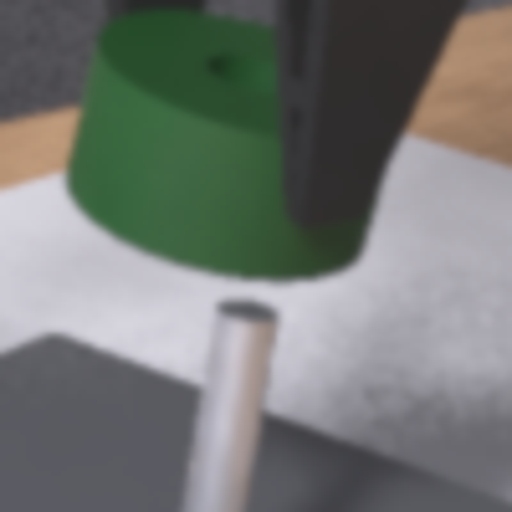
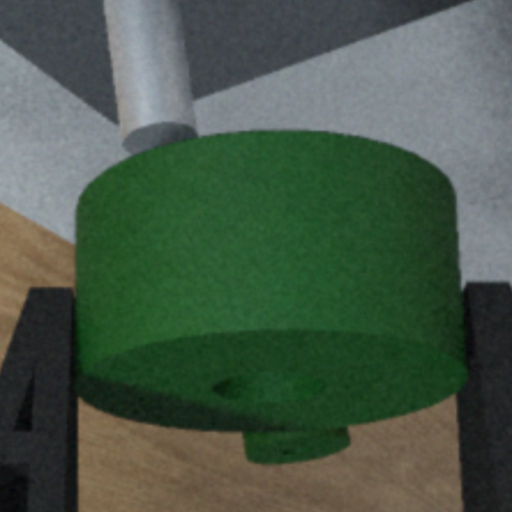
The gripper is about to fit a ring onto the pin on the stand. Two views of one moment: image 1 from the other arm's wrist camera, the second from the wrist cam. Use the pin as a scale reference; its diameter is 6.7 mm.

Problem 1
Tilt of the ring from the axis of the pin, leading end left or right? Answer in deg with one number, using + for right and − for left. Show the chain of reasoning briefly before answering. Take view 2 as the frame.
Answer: Leading end at [264, 210]
10 mm back along its center line: [267, 320]
If it were straight, that would be at [281, 318]
The difference has a component of 14.1 px left
At about 11.84 px/mm, that's 14.1 / 11.84 = 1.2 mm
Its tail end leans asin(1.2 / 10) = 7° that way, so its leading end points right
Answer: 7
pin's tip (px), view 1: [248, 310]
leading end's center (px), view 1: [215, 211]
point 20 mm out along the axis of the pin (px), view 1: [278, 128]
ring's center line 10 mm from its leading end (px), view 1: [238, 125]
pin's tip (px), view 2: [160, 140]
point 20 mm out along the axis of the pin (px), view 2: [189, 353]
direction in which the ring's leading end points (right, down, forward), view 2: [-0.01, -0.97, 0.24]
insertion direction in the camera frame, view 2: [-0.13, -0.96, 0.26]
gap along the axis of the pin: 8.1 mm
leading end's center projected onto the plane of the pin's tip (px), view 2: [251, 126]
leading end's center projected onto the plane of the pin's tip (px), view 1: [204, 282]
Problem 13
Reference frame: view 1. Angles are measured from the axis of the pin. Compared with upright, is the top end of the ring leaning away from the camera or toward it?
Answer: toward
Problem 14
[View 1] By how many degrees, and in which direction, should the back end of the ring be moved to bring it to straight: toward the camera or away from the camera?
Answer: 5°, away from the camera
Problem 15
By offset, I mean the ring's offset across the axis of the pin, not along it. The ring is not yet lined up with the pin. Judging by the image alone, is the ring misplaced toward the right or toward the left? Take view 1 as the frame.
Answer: Toward the left
